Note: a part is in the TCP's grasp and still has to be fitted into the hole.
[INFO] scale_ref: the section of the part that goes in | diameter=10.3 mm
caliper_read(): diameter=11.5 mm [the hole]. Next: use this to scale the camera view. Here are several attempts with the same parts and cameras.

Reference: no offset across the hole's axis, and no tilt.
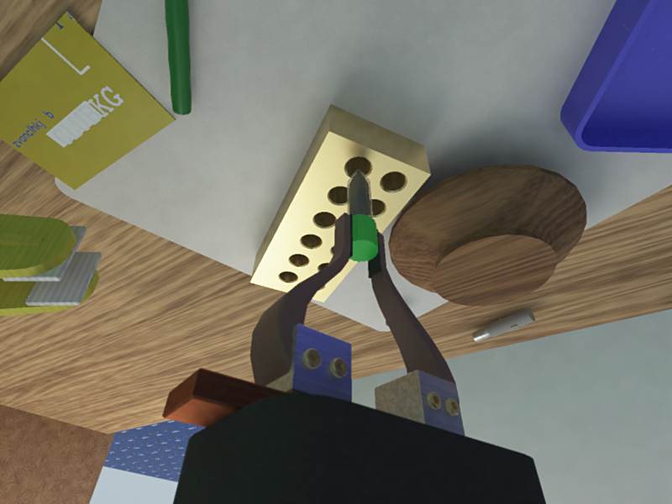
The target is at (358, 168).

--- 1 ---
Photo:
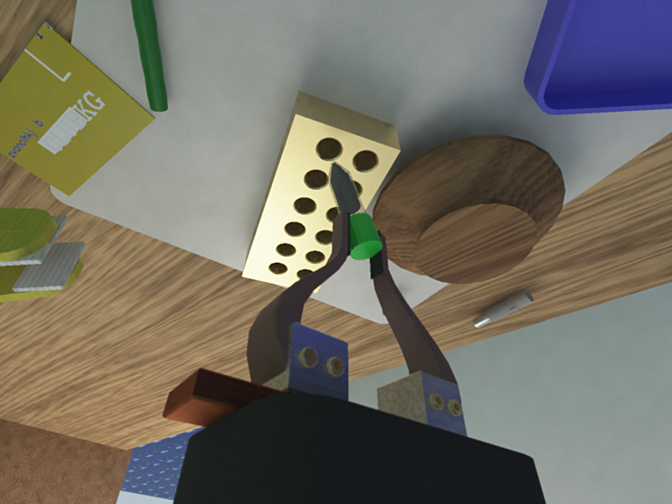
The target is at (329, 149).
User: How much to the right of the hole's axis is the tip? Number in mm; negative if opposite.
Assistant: 2
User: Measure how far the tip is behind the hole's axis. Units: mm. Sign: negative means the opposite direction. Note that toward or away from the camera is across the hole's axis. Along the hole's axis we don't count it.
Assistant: -3
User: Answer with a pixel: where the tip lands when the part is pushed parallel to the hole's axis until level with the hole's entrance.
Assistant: (333, 144)

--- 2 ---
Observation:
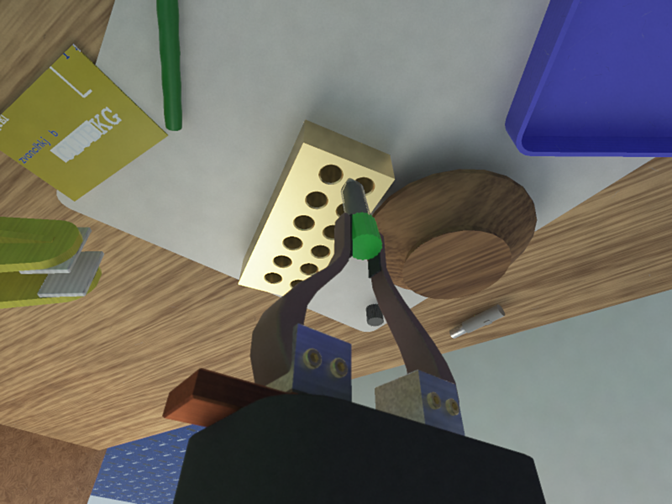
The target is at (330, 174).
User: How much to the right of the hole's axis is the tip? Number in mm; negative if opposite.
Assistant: 9
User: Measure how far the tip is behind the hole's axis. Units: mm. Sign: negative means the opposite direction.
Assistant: -11
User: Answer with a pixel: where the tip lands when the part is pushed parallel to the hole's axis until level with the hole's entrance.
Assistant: (348, 156)

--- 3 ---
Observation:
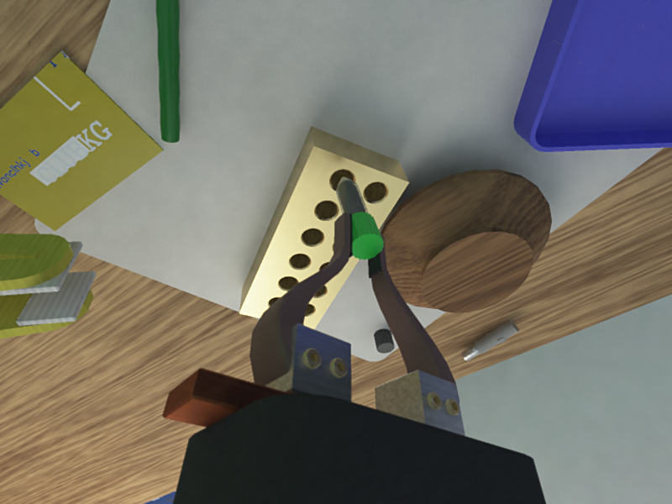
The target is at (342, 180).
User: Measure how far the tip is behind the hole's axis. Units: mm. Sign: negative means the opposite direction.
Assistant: -6
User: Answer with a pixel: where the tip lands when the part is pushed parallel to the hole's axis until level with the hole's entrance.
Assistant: (341, 170)

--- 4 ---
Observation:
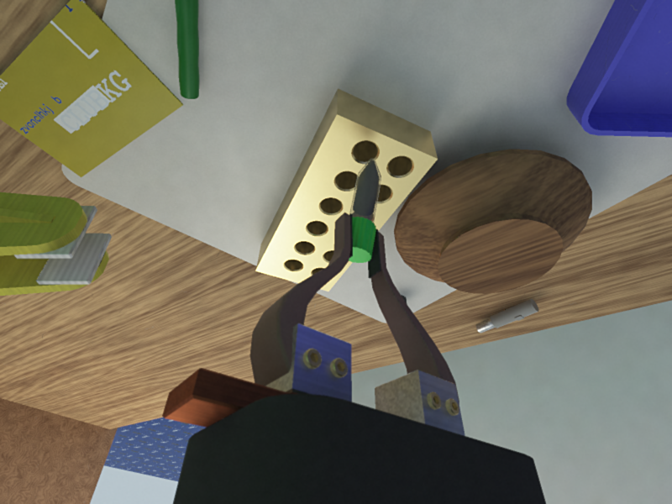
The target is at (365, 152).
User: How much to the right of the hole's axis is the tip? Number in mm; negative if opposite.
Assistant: 3
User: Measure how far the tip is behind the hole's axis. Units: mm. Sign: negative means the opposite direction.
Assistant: -3
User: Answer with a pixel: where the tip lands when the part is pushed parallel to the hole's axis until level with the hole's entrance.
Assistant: (371, 147)

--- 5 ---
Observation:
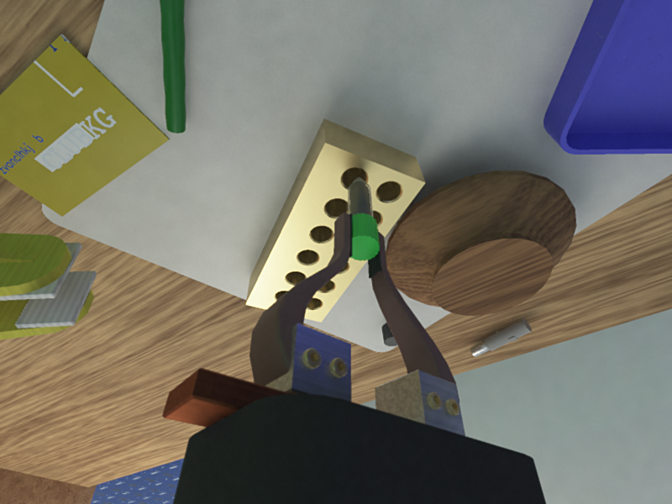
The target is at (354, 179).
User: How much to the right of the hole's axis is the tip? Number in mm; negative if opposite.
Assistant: 2
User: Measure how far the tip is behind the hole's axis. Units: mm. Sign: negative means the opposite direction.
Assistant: 0
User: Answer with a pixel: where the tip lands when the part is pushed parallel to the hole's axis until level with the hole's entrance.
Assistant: (358, 179)
